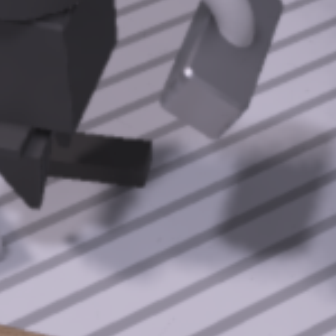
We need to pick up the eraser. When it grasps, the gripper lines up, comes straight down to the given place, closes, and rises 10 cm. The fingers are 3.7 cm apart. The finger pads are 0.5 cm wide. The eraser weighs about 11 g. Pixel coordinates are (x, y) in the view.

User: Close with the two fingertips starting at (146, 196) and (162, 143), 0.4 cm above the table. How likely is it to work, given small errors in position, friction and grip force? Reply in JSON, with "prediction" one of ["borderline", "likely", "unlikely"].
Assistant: {"prediction": "borderline"}
